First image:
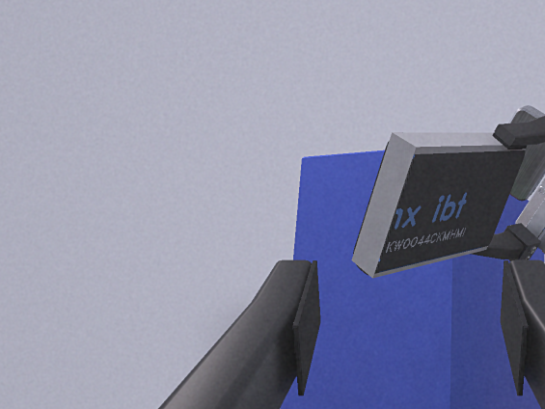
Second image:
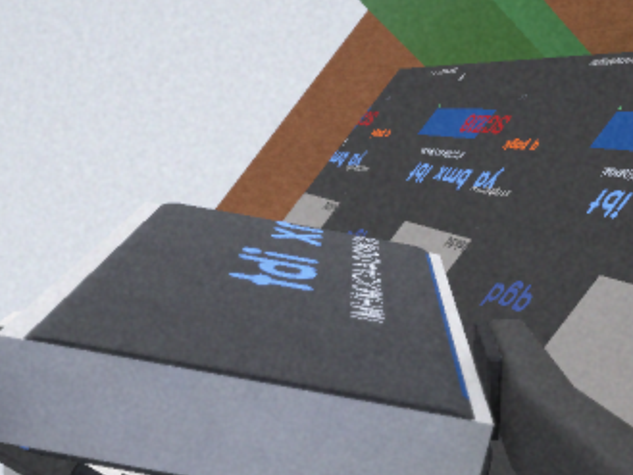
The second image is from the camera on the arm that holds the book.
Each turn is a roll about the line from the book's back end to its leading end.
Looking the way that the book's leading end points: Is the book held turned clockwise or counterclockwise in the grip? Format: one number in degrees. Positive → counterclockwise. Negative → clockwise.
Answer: -12

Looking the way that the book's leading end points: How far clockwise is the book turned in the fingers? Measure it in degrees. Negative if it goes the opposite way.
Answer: 12

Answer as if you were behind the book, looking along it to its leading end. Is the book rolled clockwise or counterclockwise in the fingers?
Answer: clockwise
